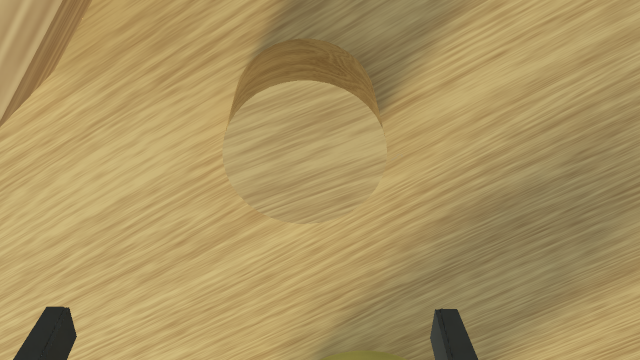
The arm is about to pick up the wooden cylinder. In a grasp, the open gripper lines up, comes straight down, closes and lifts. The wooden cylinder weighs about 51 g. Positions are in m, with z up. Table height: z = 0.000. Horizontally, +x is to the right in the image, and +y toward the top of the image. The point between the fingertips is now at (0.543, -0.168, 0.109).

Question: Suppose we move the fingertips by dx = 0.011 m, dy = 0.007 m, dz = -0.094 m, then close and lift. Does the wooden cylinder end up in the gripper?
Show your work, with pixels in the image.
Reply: Open fingertips: (189, 112) and (419, 115)
Their height above the table: 0.015 m
Way in: clear.
The fingers overlap it by 0.023 m from their tips.
Width at the pads: 0.052 m
Once gripped, the pads press on it head-on.
Weight: about 51 g
Center of mass: (305, 130), 0.004 m horizontally from the middle of where it's gripped
The pads can hold that.
Answer: Yes

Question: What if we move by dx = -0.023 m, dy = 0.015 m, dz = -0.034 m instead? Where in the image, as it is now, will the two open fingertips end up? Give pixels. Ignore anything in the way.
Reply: (12, 184) and (325, 188)

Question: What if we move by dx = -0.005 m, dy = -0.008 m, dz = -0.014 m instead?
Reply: (79, 306) and (400, 307)
